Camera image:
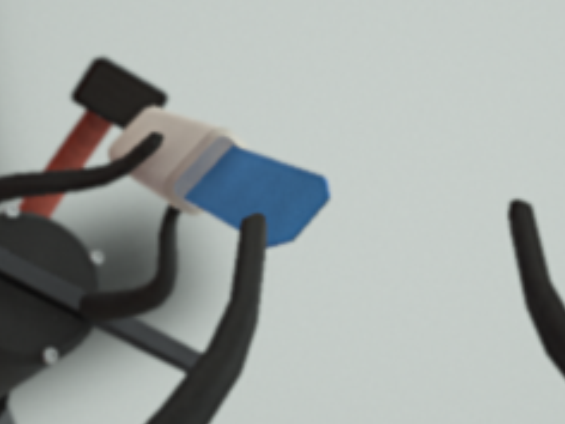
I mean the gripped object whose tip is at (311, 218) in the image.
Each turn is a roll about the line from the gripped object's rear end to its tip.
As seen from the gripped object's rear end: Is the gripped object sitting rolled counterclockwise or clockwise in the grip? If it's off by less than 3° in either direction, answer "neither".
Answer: Counterclockwise
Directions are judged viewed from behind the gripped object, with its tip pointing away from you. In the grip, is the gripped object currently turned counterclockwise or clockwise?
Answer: Counterclockwise
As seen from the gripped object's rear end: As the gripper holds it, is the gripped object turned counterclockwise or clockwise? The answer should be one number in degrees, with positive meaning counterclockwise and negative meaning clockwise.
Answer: 10
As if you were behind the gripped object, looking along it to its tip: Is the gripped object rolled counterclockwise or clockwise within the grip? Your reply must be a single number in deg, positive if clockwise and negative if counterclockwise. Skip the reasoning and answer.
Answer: -10
